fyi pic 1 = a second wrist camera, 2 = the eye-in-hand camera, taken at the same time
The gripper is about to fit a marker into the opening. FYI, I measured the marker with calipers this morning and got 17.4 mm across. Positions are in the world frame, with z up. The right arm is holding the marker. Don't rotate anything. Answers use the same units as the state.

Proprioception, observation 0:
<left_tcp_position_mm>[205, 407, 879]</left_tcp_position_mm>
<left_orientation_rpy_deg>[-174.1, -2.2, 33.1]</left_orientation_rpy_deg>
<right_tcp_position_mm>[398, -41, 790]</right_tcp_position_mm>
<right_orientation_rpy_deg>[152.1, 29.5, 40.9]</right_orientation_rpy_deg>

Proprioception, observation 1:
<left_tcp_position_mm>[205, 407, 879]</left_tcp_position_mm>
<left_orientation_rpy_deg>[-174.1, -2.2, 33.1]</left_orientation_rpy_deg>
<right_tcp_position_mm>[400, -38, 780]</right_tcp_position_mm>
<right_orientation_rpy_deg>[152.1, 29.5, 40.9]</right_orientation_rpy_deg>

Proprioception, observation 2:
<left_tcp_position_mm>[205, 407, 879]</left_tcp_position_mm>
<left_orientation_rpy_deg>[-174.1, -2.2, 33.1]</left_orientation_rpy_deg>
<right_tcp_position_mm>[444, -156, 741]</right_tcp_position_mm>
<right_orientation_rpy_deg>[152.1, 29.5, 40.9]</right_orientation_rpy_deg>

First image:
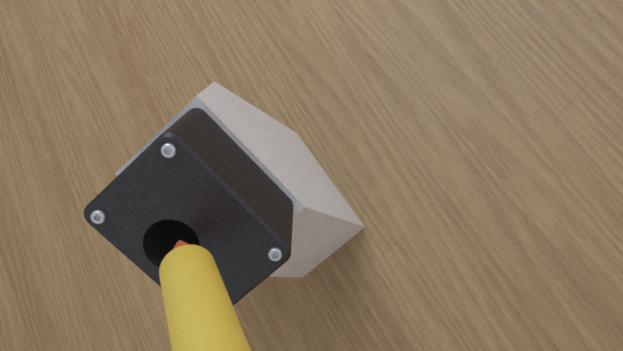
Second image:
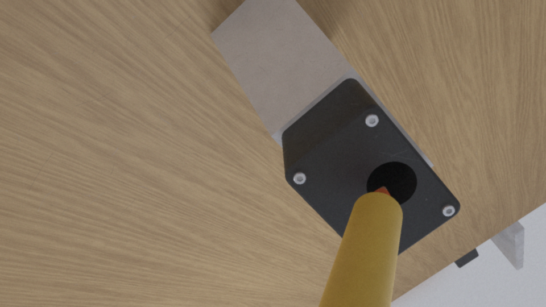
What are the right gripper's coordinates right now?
[444, -156, 741]
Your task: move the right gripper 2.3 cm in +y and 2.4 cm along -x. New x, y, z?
[420, -133, 741]
